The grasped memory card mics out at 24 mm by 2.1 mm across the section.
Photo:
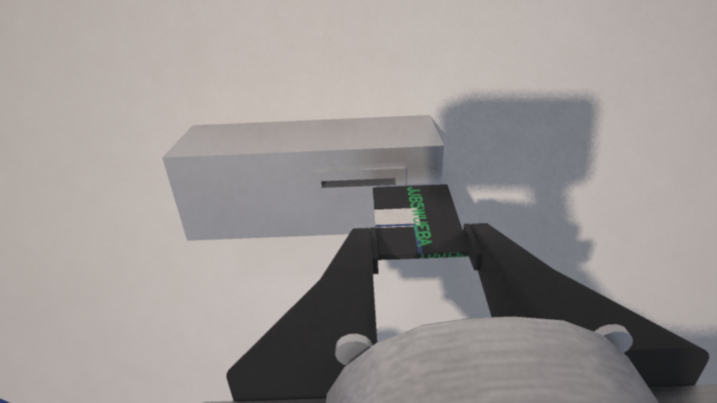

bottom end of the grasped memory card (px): (409, 188)
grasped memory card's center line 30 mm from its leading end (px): (422, 251)
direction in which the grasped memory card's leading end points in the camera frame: [-0.01, -0.58, 0.81]
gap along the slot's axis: 3.1 mm
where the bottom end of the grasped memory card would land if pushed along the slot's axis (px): (408, 183)
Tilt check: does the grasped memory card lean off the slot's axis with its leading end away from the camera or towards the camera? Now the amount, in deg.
towards, 5 degrees
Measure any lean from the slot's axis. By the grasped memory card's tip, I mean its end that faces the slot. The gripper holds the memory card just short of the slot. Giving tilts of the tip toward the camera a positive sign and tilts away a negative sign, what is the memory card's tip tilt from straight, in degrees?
+5°
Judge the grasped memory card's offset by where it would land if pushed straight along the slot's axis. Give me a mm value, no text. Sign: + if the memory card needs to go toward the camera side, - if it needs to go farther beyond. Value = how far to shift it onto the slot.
2.6
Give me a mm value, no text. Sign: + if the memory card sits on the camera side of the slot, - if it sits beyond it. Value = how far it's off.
-2.6
